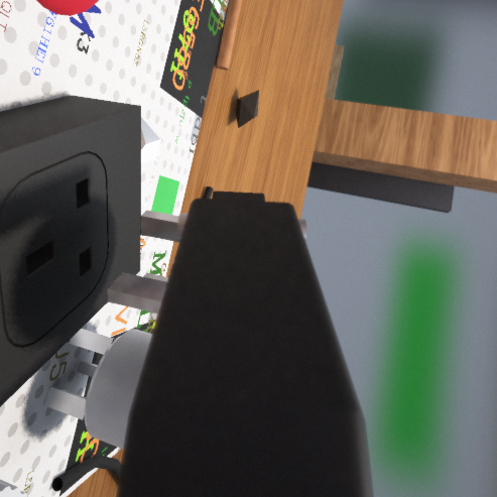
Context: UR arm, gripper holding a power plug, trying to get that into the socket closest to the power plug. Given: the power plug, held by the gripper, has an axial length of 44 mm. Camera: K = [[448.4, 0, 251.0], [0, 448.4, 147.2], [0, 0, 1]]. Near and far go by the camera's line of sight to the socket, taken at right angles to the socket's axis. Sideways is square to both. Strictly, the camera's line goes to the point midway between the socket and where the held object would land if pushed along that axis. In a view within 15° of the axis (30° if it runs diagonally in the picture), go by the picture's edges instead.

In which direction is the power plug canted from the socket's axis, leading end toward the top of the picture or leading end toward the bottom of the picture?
down

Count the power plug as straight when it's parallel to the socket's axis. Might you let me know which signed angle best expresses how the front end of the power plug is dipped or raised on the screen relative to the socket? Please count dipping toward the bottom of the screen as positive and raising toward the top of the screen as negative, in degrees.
+2°

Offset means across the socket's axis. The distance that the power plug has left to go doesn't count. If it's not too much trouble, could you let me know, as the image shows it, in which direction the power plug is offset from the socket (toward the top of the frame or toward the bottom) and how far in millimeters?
Toward the bottom of the frame, 3 mm

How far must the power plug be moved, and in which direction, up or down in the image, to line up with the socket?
3 mm up

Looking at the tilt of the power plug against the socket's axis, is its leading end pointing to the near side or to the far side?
near side

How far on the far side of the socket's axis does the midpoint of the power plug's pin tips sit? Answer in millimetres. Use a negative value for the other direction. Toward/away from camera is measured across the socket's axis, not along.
14

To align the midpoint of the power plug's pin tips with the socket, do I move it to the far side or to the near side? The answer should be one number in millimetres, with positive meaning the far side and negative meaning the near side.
-14

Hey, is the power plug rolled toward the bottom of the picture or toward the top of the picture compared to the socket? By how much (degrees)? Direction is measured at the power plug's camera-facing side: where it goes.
1° down

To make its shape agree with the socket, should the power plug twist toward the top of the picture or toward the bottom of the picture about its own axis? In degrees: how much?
1° up

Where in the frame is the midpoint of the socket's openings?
(62, 244)

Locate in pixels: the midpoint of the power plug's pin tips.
(127, 271)

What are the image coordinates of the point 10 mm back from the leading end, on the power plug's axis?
(159, 278)

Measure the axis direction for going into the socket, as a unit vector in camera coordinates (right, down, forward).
[-0.95, -0.16, 0.27]

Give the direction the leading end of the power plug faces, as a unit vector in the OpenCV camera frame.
[-0.97, -0.14, 0.20]

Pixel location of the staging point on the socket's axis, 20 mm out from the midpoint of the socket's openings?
(127, 261)

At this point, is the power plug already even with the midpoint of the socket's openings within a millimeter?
no

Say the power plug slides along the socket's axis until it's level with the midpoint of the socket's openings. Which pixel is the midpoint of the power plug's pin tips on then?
(85, 260)

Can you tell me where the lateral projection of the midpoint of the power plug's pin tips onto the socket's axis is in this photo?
(107, 255)

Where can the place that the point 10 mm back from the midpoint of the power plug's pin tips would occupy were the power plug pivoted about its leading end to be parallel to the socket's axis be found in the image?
(158, 279)

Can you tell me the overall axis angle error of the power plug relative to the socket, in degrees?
4
